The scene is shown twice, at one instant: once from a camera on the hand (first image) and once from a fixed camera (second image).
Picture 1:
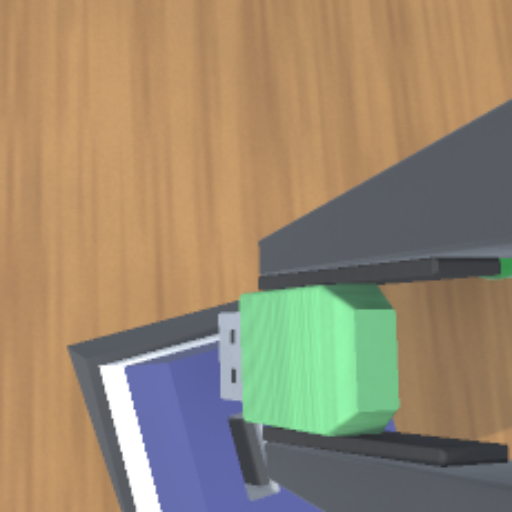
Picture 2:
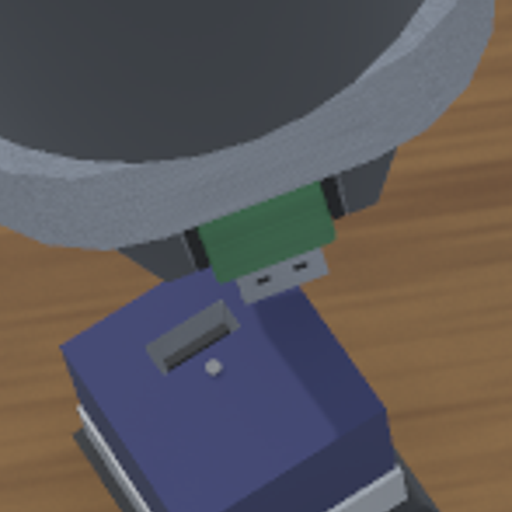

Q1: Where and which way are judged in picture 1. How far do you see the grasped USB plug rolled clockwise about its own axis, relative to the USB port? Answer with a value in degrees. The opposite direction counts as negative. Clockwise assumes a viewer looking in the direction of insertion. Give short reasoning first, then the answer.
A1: Across its tip, its midline runs from [232, 312] to [235, 398]
Matched to the USB port, that would run from [223, 314] to [244, 396]
So it's rolled about 13° clockwise
=> 13
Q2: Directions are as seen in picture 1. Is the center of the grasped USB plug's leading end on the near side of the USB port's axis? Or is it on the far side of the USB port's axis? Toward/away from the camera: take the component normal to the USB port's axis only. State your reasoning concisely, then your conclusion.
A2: Picture 1: tip at [234, 355], USB port at [253, 454]
Picture 2: tip at [281, 275], USB port at [192, 336]
Let g be the gap along the axis, d the offset away from picture 1's camera, and s the offset downward in picture 1
s ≈ -13.9 mm
In picture 1 it looks -4.0 mm out along the axis: 0.38 g + 0.92 d + 0.1 s = -4.0
In picture 2 it looks 4.7 mm out along the axis: 0.38 g - 0.92 d - 0.03 s = 4.7
Solving: g = 2.2 mm, d = -3.7 mm
=> Near side
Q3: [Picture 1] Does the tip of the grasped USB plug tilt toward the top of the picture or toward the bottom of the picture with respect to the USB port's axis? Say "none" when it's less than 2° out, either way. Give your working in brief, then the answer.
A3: Tip at [234, 355]
30 mm back along its center line: [324, 358]
If it were straight, that would be at [328, 346]
The difference has a component of 11.9 px toward the bottom of the picture
At about 8.56 px/mm, that's 11.9 / 8.56 = 1.4 mm
Its back end leans asin(1.4 / 30) = 3° that way, so its tip points toward the top of the picture
=> Up
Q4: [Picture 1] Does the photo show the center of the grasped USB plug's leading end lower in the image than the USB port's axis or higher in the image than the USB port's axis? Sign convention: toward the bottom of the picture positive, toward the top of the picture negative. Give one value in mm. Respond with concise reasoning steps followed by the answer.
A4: Tip at [234, 355], USB port at [253, 454]
Gap along the axis ≈ 2.2 mm
Pushed straight in, it lands at [228, 356]
Its miss has a component of 98.1 px toward the top of the picture
Scale that way ≈ 7.07 px/mm
Offset = 98.1 / 7.07 = 13.9 mm
=> -13.9
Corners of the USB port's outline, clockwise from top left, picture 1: [227, 416], [257, 407], [280, 492], [249, 501]
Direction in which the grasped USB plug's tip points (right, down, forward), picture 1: [-0.23, 0.06, 0.97]
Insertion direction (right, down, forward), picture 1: [-0.24, 0.11, 0.96]
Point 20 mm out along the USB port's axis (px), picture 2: [176, 279]
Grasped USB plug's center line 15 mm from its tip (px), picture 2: [266, 231]
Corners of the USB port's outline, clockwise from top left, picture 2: [143, 346], [221, 298], [241, 326], [163, 375]
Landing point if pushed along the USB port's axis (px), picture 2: [283, 281]
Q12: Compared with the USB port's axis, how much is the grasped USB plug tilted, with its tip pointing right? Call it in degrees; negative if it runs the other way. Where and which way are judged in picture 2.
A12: 3
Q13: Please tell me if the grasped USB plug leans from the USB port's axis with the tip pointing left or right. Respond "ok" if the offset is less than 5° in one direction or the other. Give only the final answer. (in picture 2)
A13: ok
